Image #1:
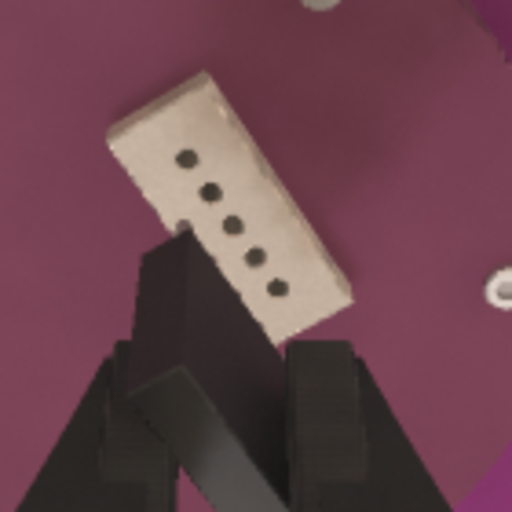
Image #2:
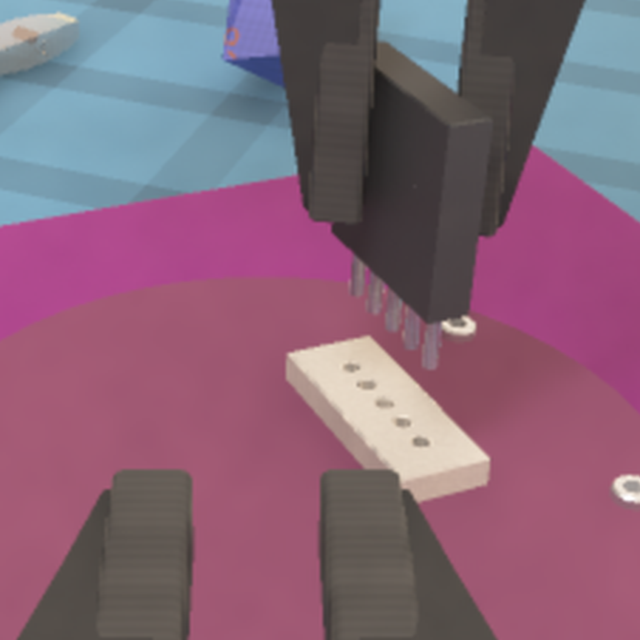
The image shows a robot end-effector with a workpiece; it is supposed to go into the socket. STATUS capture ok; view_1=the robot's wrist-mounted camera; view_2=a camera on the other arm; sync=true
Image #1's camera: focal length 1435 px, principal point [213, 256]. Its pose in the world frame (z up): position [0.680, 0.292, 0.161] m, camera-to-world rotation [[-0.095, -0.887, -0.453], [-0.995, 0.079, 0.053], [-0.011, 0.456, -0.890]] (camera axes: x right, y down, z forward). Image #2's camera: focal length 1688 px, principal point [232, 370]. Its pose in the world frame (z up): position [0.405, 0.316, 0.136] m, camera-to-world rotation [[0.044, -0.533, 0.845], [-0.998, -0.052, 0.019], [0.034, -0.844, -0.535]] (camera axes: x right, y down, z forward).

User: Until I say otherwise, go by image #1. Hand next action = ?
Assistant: Shift the workpiece 2.2 mm toward the camera. Then push it straight in.

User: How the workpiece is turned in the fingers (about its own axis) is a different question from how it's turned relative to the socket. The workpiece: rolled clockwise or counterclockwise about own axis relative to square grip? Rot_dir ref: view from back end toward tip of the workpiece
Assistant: counterclockwise
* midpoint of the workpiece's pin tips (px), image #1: [233, 296]
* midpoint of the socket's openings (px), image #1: [232, 226]
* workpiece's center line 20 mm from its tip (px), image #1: [233, 392]
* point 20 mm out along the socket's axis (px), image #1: [233, 307]
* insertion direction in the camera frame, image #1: [0.01, -0.46, 0.89]
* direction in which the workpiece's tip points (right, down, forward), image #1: [0.01, -0.46, 0.89]
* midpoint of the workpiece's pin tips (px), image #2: [391, 328]
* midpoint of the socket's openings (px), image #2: [384, 402]
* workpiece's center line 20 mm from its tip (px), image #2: [404, 194]
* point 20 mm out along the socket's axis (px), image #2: [396, 277]
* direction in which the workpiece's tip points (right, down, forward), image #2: [-0.03, 0.84, 0.53]
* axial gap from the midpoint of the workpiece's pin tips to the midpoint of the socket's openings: 13.4 mm
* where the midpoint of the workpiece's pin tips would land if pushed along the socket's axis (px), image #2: [383, 410]
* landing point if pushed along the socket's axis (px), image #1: [232, 242]
